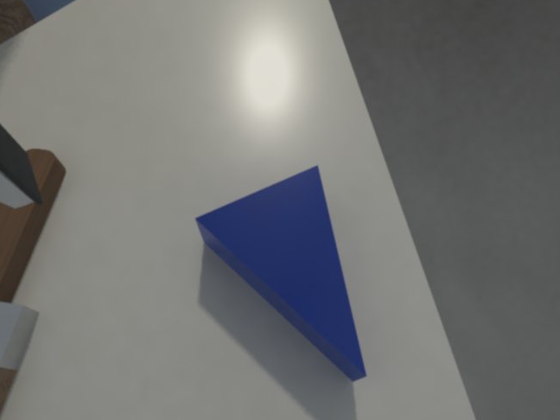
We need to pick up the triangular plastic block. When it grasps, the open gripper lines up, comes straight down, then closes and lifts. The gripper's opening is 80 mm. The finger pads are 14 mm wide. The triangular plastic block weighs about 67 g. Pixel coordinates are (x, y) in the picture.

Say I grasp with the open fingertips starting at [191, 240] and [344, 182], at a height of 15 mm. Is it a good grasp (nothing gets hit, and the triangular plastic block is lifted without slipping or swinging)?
Yes
